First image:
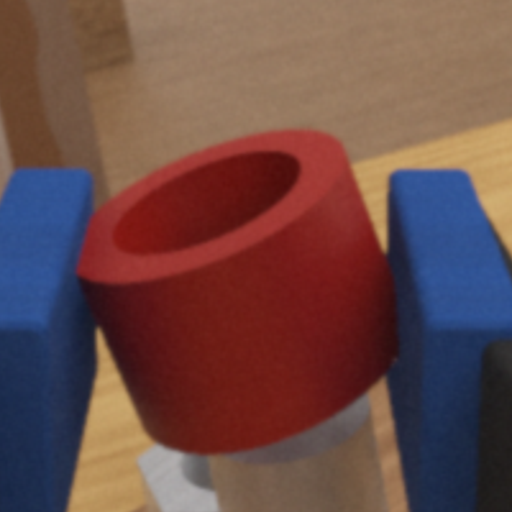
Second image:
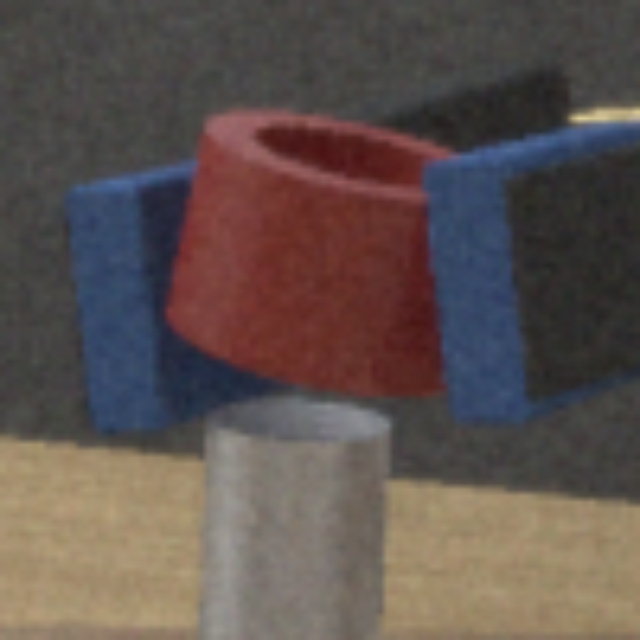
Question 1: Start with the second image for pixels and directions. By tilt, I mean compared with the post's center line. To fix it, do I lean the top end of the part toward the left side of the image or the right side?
Left side
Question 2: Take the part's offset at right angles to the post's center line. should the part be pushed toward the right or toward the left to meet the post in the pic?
toward the left
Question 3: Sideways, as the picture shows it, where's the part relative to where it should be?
Too far right
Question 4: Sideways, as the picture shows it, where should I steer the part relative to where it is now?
Further left
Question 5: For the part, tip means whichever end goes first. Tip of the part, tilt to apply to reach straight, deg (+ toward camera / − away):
5°
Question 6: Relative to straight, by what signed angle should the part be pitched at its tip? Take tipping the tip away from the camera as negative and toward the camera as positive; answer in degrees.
+5°
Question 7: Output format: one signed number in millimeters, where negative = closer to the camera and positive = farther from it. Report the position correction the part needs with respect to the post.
-1.7
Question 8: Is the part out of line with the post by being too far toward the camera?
No
